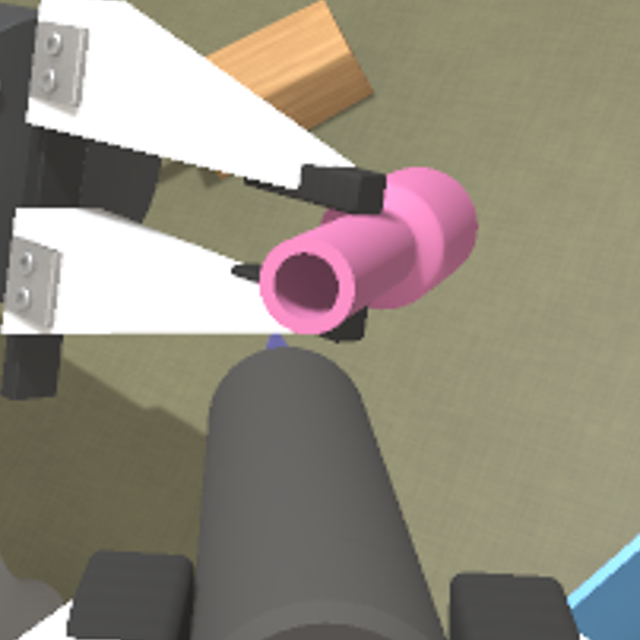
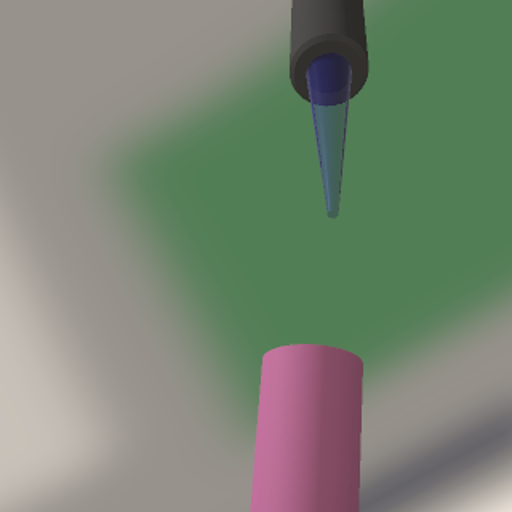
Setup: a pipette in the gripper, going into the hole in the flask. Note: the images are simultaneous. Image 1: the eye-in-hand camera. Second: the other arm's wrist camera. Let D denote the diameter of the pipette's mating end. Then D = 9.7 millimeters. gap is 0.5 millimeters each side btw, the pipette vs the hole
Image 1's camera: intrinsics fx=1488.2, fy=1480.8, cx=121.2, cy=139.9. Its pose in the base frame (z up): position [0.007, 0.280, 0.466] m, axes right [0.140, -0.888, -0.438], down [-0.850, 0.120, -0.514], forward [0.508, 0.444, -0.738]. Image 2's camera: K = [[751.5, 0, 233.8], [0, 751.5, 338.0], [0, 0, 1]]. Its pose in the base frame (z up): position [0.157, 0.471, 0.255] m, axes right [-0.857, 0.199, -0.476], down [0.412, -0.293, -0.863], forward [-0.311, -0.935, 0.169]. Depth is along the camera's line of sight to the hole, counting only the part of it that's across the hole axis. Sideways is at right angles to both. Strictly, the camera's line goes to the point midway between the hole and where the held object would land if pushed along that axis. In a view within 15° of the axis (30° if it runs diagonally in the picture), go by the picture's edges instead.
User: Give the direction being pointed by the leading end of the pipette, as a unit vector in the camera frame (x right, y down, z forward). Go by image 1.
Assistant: [0.08, -0.06, 0.99]
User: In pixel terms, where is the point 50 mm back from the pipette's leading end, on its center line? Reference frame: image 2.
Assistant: [328, 64]
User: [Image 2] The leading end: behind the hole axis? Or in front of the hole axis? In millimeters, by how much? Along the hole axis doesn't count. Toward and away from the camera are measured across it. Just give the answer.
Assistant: behind, 4.4 mm
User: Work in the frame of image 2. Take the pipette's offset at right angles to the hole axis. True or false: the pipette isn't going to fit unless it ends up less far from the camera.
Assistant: True
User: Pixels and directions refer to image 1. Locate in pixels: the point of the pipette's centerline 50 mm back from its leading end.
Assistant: [287, 430]
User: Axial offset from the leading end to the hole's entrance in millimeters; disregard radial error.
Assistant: 29.8 mm
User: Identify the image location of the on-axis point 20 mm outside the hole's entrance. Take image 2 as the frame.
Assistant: [318, 250]
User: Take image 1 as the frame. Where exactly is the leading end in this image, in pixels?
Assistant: [275, 338]
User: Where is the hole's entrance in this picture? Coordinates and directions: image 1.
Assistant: [306, 286]
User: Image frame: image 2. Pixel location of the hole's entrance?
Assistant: [312, 362]
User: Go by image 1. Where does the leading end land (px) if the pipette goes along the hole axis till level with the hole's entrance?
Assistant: [330, 304]
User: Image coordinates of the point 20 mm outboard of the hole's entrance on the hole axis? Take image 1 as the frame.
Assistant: [268, 306]
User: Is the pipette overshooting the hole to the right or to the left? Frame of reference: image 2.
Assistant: right
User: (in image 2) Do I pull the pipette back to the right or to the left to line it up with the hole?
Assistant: left
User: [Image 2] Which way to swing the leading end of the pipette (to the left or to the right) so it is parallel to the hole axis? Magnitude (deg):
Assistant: left, 3°
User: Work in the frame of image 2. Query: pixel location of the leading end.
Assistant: [332, 214]
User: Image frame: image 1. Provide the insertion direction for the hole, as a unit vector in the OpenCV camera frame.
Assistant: [0.39, -0.06, 0.92]
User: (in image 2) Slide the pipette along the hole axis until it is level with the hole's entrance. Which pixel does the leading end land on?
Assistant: [325, 373]
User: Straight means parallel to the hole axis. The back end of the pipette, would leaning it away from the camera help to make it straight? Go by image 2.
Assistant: No
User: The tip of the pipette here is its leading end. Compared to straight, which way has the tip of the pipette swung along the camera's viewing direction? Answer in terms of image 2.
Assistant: Toward the camera
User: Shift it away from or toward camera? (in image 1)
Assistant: Away
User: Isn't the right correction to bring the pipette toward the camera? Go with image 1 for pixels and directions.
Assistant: No
